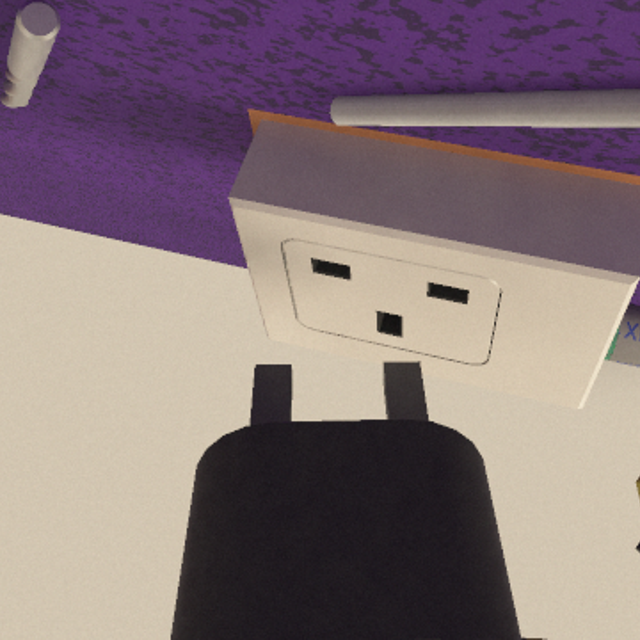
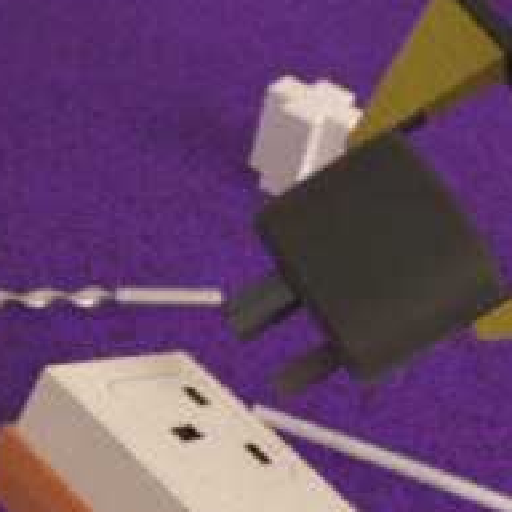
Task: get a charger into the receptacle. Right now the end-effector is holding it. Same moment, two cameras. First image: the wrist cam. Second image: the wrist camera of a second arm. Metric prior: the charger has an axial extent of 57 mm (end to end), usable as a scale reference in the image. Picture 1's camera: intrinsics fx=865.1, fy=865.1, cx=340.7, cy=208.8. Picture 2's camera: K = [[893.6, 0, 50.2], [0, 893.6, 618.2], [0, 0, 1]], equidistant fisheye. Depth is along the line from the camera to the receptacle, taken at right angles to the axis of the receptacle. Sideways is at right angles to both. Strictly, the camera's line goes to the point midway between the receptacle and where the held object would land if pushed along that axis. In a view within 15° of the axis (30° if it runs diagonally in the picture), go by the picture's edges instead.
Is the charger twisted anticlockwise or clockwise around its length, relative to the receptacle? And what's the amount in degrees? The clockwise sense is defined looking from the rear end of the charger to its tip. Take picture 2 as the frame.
0°
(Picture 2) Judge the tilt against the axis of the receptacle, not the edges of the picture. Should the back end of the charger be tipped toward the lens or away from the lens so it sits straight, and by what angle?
Toward the lens, 15°
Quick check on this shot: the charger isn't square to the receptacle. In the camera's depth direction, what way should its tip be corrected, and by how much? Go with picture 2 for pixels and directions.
Away from the camera, 15°
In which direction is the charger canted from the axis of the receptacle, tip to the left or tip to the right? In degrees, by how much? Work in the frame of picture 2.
Left, 25°
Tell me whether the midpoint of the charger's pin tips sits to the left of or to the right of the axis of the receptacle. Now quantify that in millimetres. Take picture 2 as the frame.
Left, 3.3 mm
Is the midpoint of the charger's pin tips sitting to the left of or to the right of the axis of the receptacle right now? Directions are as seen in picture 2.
Left
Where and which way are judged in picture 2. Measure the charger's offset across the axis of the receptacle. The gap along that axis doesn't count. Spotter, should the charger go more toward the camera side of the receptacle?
Yes
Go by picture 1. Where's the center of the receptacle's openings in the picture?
(389, 306)
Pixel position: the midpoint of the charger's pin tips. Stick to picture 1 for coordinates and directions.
(338, 409)
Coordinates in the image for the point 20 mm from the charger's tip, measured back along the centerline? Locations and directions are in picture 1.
(340, 500)
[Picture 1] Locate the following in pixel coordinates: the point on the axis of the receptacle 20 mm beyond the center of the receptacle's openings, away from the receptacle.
(363, 401)
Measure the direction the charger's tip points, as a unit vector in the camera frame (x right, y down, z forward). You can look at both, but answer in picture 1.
[-0.02, -0.53, 0.85]
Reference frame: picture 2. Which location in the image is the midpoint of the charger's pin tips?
(242, 342)
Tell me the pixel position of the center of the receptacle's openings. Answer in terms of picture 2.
(205, 429)
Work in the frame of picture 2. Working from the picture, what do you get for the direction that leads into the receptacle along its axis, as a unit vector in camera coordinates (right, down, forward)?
[-0.39, 0.64, 0.66]
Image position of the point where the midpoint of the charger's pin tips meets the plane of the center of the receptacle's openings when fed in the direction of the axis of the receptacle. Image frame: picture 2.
(195, 418)
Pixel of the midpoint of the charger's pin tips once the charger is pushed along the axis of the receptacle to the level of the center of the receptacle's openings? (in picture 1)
(369, 300)
